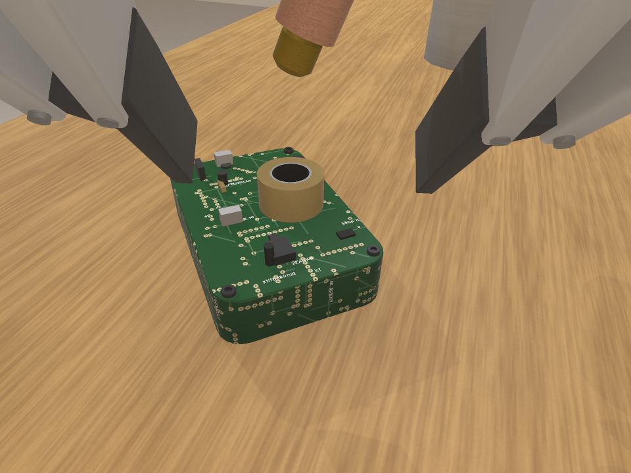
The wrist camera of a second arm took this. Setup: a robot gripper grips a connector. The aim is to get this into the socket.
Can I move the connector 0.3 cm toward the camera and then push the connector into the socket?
No. Tilt the connector's back end 23 degrees left, pivoting on its bottom. Then make that move, and push it straight in.
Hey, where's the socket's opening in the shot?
[290, 172]
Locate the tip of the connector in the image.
[290, 69]
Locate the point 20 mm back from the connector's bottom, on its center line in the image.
[312, 12]
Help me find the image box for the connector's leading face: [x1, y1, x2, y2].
[276, 61, 303, 77]
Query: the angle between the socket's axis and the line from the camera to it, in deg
61 degrees
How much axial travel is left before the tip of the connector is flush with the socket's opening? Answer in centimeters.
4.0 cm
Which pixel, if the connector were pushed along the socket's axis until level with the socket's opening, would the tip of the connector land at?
[291, 168]
